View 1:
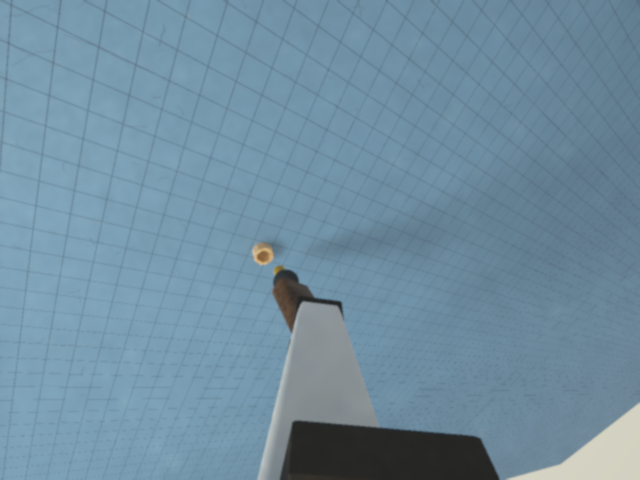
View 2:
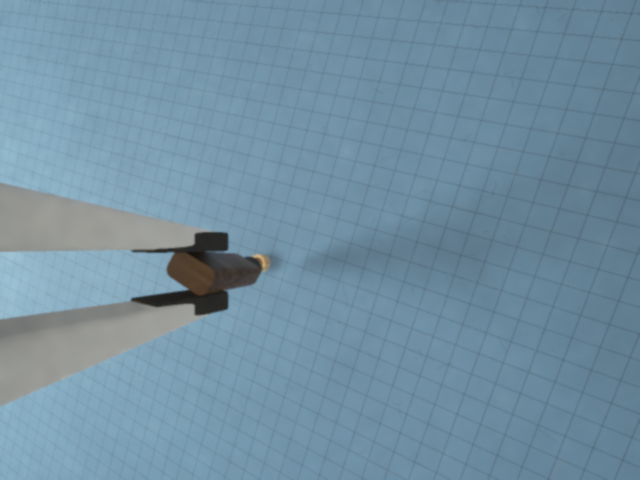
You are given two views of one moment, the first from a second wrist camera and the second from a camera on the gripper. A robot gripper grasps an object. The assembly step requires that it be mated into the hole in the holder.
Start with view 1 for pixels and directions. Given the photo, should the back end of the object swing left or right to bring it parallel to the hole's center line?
left

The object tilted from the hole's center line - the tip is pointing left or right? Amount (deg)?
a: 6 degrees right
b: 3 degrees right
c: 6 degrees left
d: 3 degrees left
c

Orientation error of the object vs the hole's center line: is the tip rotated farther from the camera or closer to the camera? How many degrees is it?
farther, 1 degree

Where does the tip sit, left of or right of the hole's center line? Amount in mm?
right, 5.9 mm

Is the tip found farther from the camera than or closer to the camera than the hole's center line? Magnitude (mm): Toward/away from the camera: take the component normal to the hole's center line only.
farther, 4.2 mm

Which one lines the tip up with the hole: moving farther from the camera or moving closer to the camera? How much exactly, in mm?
closer, 4.2 mm
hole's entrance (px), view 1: [264, 256]
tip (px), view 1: [279, 270]
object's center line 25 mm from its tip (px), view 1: [293, 295]
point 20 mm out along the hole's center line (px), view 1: [269, 276]
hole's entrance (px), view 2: [257, 263]
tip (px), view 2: [258, 268]
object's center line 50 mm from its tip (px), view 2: [212, 271]
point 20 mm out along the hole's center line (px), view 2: [240, 265]
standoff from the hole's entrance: 11.7 mm
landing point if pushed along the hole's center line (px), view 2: [266, 266]
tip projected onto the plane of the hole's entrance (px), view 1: [275, 259]
